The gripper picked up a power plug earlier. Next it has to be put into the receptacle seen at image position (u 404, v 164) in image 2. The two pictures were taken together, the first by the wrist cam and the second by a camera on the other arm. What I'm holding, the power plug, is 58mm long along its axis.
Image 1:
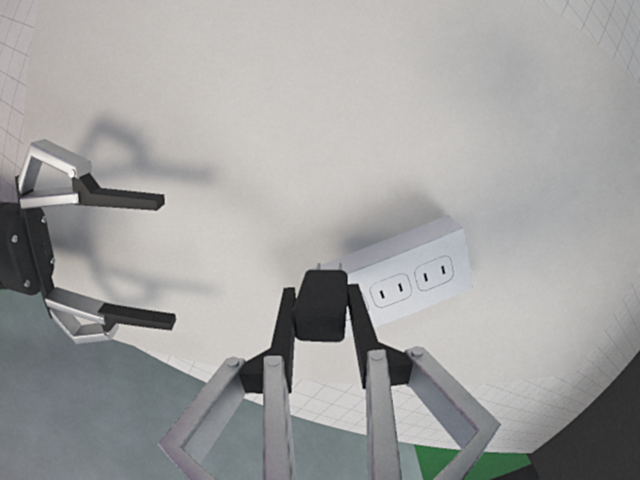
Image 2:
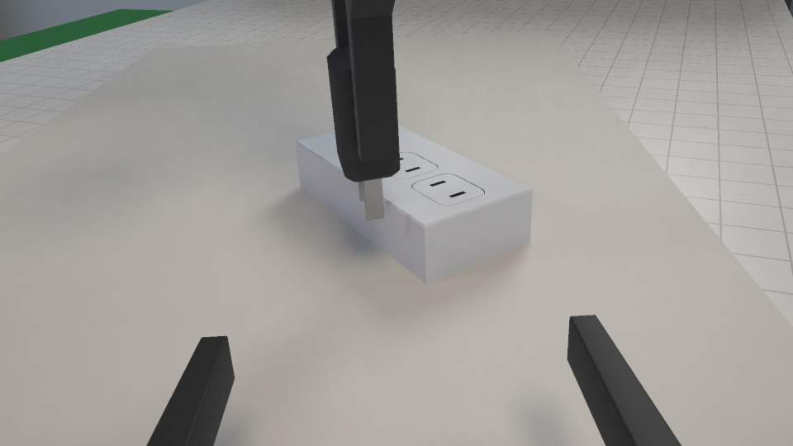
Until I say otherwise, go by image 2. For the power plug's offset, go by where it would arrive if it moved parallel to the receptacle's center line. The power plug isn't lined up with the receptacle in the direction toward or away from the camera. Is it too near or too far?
Too near
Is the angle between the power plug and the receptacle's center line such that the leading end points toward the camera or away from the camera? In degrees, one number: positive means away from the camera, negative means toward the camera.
8.6
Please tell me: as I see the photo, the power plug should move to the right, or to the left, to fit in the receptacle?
To the right
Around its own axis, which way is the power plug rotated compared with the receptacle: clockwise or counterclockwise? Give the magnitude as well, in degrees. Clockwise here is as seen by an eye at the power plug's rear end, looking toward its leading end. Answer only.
clockwise, 19.8°
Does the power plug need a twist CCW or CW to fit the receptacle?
It needs a 19.8° twist CCW.
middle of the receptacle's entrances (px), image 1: (391, 291)
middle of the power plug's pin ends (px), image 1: (329, 267)
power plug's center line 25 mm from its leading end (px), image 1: (325, 289)
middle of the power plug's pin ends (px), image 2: (371, 208)
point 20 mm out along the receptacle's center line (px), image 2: (402, 118)
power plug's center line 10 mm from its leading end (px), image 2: (370, 185)
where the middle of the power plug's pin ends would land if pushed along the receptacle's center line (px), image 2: (372, 211)
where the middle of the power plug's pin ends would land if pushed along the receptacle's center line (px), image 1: (329, 266)
